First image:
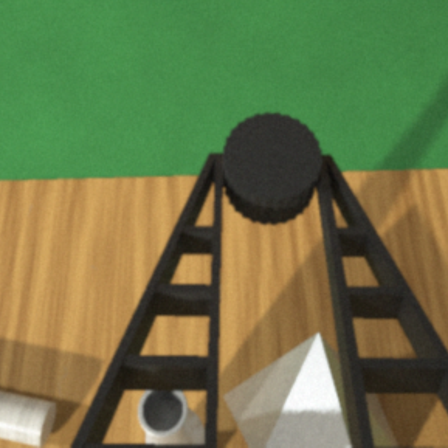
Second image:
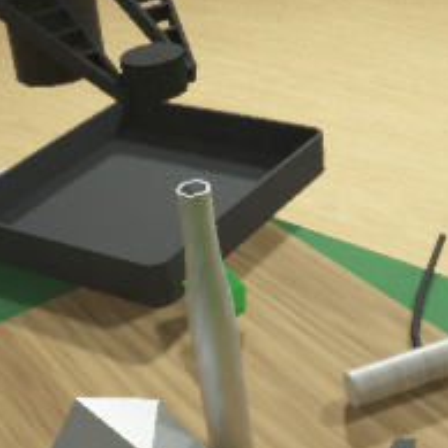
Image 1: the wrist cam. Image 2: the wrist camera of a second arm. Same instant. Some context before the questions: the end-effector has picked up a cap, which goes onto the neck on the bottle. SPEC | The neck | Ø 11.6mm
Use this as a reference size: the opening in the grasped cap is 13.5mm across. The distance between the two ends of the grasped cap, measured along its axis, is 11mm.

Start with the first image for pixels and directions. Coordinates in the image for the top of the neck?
[162, 409]

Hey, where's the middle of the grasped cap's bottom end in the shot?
[269, 182]

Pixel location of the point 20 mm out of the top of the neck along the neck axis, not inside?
[155, 392]

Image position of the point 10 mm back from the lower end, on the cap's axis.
[272, 157]

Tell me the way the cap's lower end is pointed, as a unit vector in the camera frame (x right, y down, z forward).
[-0.01, 0.57, 0.82]

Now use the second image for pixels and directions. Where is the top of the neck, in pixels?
[193, 188]

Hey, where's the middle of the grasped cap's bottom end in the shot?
[156, 90]

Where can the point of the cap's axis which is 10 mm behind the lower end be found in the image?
[152, 57]

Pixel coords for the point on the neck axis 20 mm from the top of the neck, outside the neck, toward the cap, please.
[186, 135]

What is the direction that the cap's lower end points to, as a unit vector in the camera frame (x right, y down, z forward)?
[0.02, 0.80, 0.59]

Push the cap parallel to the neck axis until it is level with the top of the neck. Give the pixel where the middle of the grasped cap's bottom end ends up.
[179, 248]

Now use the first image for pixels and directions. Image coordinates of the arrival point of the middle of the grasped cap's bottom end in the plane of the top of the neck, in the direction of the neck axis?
[257, 272]

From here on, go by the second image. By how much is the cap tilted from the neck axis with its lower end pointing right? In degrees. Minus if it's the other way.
0

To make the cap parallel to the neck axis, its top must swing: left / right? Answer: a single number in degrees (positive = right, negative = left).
0

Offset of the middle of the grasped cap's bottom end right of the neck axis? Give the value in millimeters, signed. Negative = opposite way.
-7.1

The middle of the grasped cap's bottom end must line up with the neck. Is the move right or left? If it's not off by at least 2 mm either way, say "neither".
right

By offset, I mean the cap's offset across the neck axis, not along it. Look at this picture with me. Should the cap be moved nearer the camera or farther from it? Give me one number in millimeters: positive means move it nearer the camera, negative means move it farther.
-38.9 mm

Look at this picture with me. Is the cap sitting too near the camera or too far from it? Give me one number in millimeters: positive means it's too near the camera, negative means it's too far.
+38.9 mm

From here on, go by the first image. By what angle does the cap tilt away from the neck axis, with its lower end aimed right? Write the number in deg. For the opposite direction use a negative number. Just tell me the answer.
0

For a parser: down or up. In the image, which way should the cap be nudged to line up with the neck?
down

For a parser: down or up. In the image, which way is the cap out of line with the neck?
up
